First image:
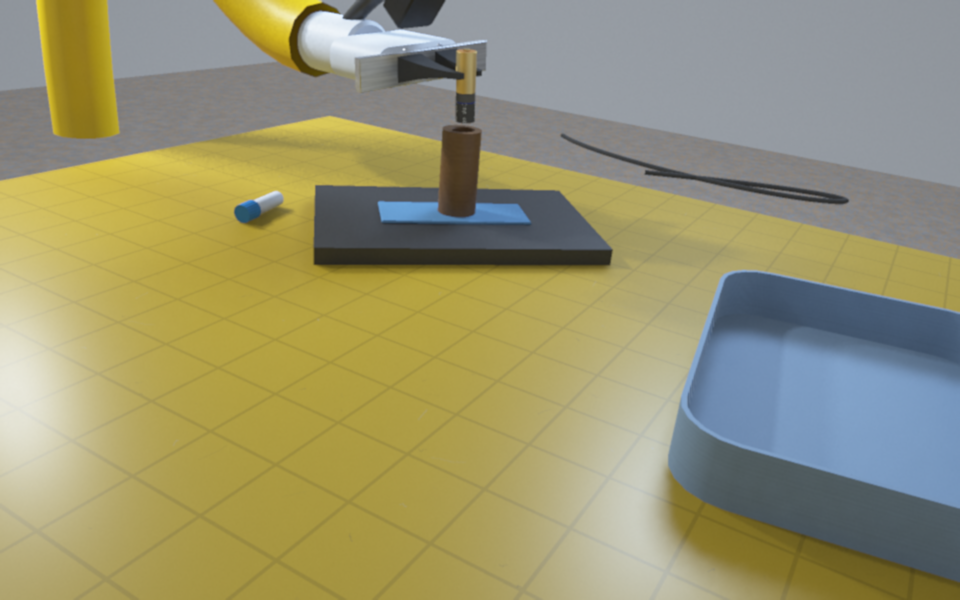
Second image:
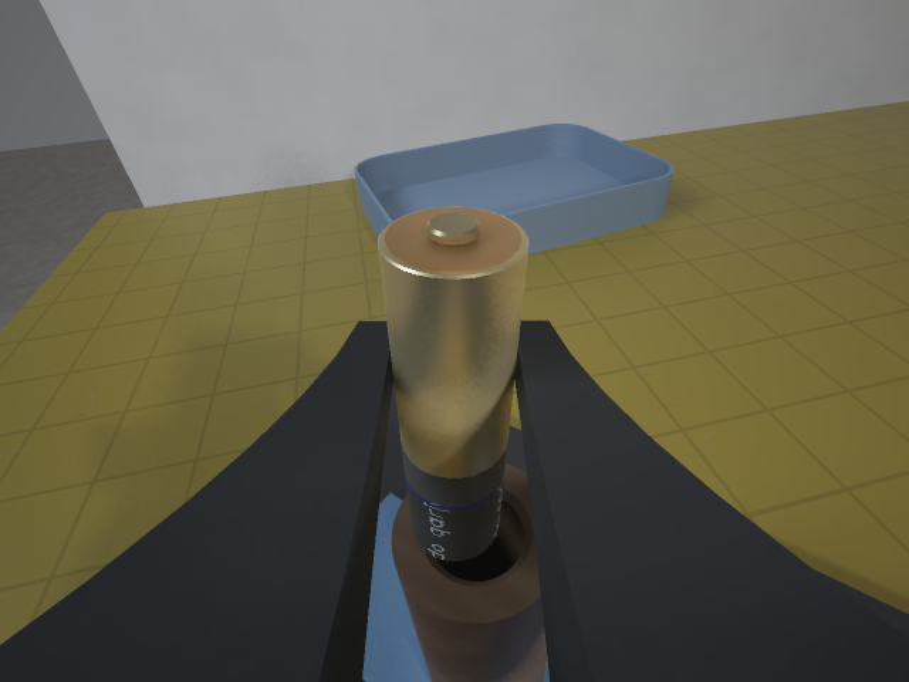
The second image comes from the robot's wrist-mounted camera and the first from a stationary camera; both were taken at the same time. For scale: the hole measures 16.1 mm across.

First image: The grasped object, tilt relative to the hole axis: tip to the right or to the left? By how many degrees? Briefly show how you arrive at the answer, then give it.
Tip at [465, 121]
50 mm back along its center line: [466, 50]
If it were straight, that would be at [470, 50]
The difference has a component of 3.4 px to the left
At about 1.42 px/mm, that's 3.4 / 1.42 = 2.4 mm
Its back end leans asin(2.4 / 50) = 3° that way, so its tip points to the right
=> Right, 3°
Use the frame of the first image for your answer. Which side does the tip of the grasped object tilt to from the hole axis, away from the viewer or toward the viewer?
Away
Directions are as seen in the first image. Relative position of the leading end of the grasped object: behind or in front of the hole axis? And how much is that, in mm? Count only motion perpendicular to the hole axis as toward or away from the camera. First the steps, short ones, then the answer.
The first image: tip at [465, 121], hole at [462, 129]
The second image: tip at [455, 518], hole at [476, 529]
Let g be the gap along the axis, d the offset away from the first image's camera, and s the offset to the right in the first image
s ≈ 1.7 mm
In the first image it looks 5.8 mm out along the axis: 0.98 g + 0.22 d = 5.8
In the second image it looks -3.3 mm across the axis (right is positive): -0.75 d - 0.67 s = -3.3
Solving: g = 5.3 mm, d = 2.9 mm
=> Behind, 2.9 mm
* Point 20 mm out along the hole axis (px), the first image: [464, 101]
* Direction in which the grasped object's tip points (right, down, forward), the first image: [-0.03, 0.89, 0.46]
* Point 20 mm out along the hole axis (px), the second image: [471, 456]
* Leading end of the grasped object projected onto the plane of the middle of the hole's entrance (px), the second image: [457, 535]
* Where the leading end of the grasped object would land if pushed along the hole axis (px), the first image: [464, 128]
